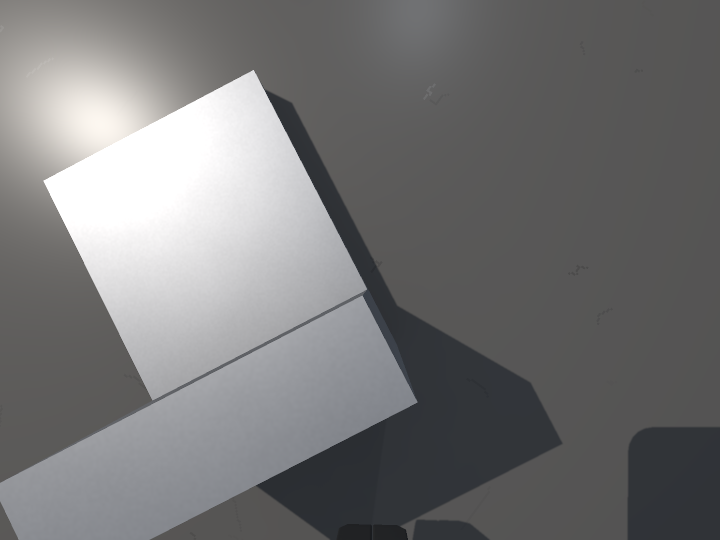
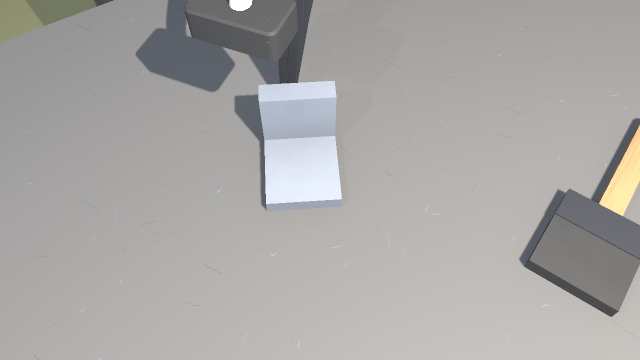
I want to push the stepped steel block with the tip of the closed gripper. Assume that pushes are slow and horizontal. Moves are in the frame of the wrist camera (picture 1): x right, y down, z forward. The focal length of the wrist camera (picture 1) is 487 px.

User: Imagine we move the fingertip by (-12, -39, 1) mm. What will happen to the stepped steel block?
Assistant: It slides, and turns counterclockwise by about 15° (seen from above).

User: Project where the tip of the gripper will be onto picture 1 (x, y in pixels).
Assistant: (312, 342)

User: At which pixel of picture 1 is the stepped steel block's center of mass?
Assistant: (235, 319)
